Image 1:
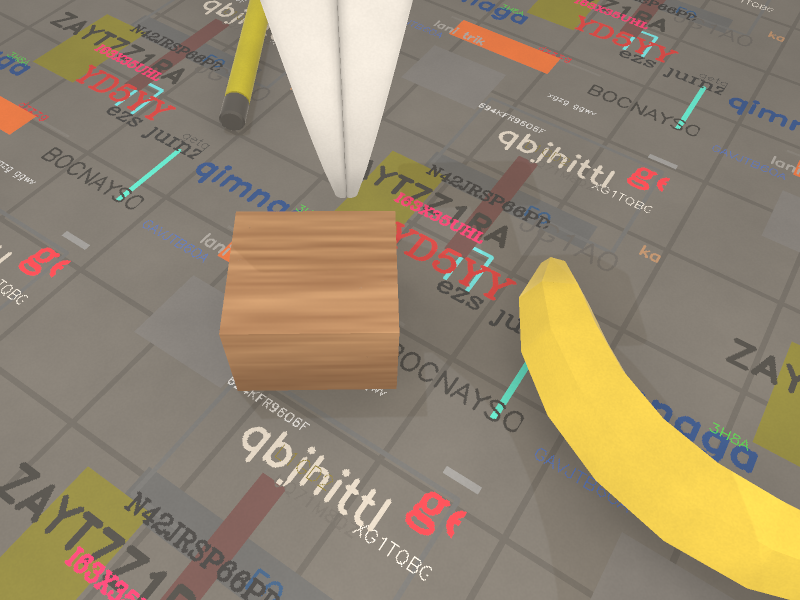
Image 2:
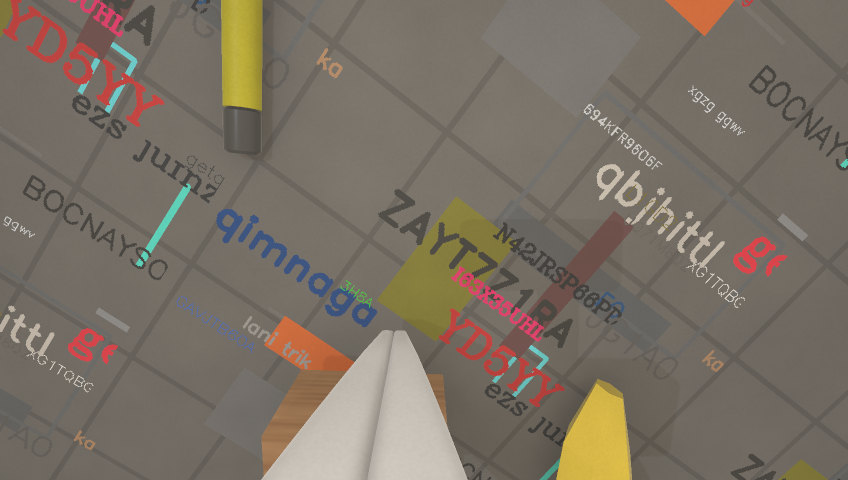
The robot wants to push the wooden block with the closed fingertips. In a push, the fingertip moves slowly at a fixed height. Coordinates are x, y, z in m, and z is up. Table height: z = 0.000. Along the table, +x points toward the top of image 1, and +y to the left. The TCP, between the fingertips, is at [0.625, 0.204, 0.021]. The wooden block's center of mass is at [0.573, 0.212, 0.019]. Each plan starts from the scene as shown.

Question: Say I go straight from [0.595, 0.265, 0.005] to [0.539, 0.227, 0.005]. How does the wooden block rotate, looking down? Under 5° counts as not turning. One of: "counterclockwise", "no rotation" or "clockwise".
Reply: counterclockwise

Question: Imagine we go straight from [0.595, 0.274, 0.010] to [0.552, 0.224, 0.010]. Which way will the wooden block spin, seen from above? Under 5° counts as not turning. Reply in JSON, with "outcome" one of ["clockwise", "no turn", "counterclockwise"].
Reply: {"outcome": "counterclockwise"}

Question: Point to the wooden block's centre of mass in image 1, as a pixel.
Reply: [316, 300]

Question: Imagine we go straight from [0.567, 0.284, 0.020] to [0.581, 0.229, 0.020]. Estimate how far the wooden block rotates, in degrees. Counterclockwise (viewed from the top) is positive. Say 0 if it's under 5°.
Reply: -12

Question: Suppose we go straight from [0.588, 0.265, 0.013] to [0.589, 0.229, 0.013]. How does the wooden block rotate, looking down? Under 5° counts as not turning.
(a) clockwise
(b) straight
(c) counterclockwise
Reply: a

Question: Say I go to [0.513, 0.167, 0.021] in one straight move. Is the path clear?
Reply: No

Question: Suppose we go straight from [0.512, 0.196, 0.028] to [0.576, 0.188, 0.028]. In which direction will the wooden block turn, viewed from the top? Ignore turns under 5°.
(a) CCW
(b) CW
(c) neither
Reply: a

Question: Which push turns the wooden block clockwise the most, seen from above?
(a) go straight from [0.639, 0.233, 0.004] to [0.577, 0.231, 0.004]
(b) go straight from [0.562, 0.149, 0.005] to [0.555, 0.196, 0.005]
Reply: (b)

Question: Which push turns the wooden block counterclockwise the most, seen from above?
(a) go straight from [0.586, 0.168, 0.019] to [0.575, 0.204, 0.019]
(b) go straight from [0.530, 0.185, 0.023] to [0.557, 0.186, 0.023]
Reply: (b)

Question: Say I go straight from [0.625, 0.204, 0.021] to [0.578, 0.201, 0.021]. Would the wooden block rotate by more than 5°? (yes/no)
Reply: yes

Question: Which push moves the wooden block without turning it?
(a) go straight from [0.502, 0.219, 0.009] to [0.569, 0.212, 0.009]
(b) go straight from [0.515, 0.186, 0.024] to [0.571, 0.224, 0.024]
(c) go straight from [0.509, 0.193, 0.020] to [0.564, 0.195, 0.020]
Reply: (a)
